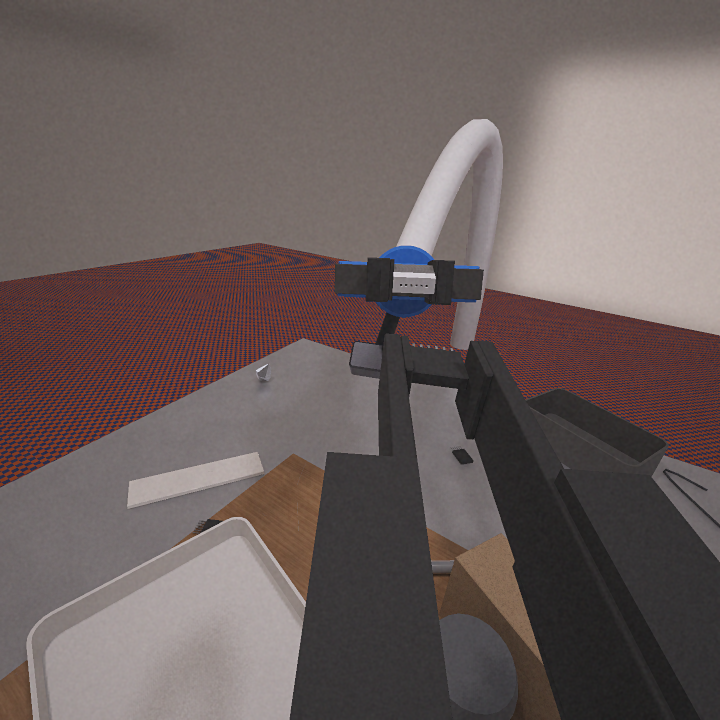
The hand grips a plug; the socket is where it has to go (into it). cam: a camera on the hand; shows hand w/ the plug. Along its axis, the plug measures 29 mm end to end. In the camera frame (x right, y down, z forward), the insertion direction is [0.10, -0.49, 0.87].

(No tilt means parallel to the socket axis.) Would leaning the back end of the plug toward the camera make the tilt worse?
Yes

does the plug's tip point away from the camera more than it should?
yes

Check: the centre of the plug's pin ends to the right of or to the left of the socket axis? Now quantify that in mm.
4.3 mm right

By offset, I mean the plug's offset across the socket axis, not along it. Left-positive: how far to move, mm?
4.3 mm

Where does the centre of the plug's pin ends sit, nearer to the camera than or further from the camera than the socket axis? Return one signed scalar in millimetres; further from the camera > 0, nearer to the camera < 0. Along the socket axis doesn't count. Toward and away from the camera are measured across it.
-0.2
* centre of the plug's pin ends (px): (432,346)
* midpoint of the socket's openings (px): (413,285)
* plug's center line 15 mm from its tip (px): (434,361)
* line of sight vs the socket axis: 18 deg
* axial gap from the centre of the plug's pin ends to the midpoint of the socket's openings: 68.0 mm
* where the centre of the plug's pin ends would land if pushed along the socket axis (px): (422,283)
